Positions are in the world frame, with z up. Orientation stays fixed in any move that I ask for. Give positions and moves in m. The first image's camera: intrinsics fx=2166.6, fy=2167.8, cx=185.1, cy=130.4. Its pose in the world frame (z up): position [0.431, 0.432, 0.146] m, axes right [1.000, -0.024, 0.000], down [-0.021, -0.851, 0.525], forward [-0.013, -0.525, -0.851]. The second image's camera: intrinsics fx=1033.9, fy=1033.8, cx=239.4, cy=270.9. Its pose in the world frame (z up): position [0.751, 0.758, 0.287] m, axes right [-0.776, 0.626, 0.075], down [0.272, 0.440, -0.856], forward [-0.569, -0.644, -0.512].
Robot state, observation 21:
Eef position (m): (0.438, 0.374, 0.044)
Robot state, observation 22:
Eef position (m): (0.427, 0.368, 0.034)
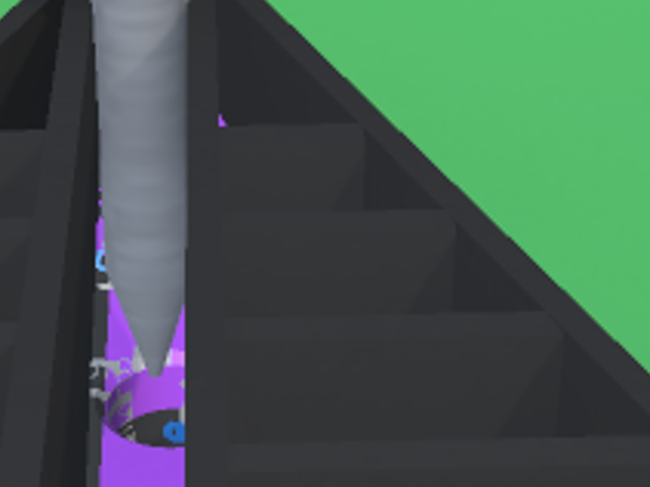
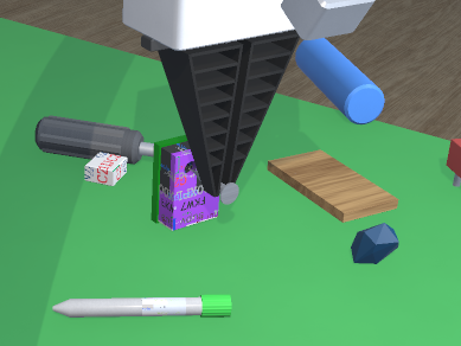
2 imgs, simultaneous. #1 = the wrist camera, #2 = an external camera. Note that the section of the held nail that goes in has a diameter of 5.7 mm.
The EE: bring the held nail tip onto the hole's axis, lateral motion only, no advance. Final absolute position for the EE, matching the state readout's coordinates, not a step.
(0.428, 0.368, 0.035)
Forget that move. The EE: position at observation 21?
(0.438, 0.374, 0.044)
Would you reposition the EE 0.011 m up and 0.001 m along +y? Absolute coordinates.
(0.427, 0.369, 0.045)
